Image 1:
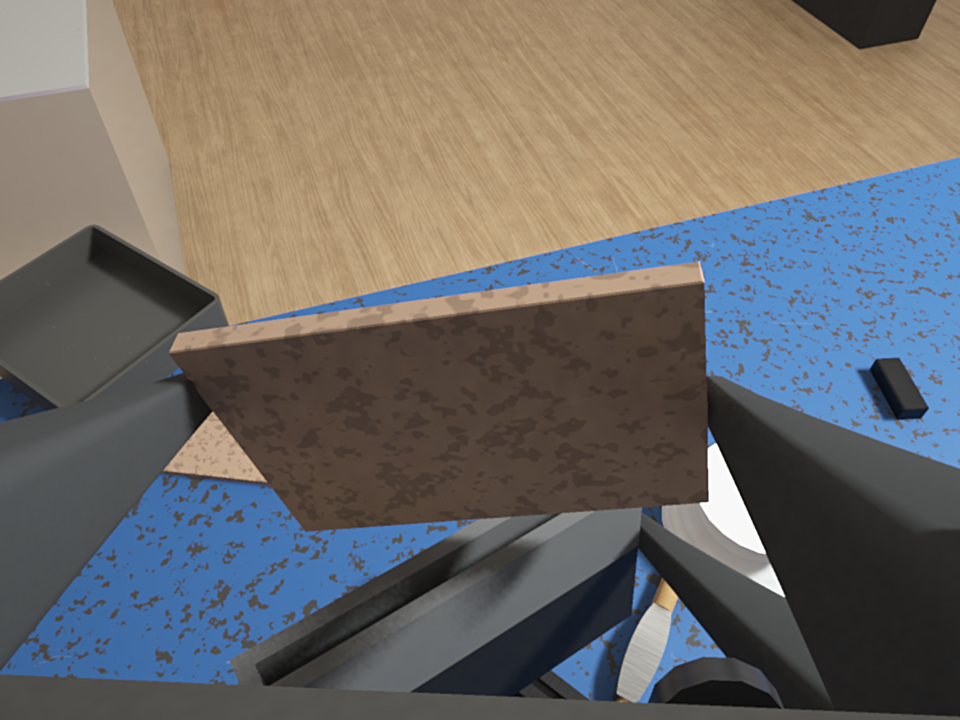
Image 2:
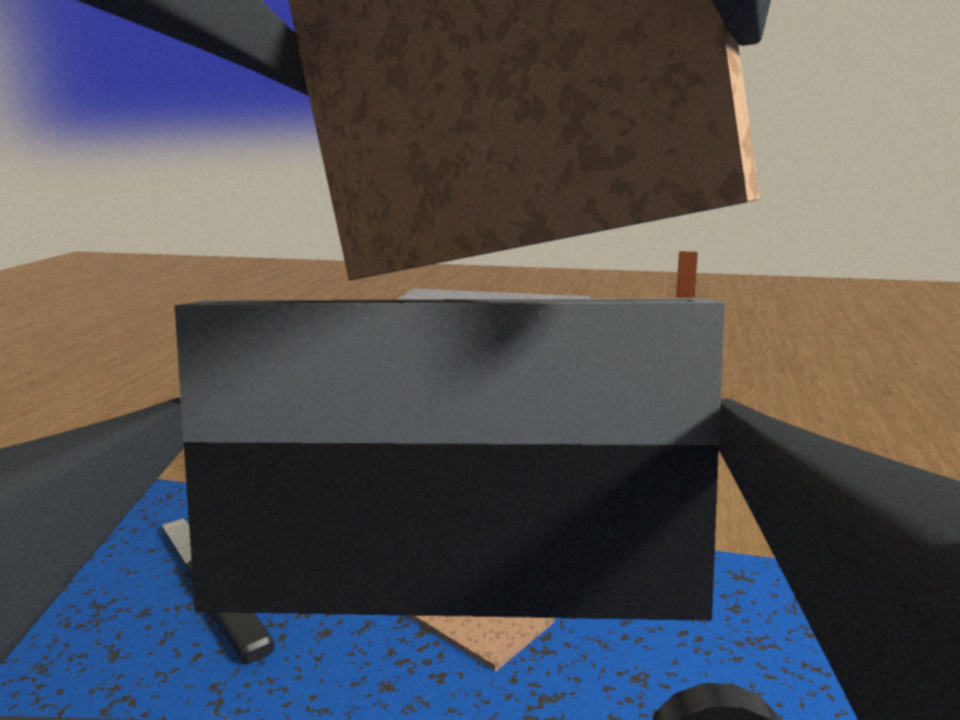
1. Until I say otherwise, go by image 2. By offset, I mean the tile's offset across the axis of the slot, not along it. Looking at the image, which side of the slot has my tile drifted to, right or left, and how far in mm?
Right, 9.1 mm
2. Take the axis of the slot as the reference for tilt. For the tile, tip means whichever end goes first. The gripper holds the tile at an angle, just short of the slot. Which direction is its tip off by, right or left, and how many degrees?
Right, 10 degrees
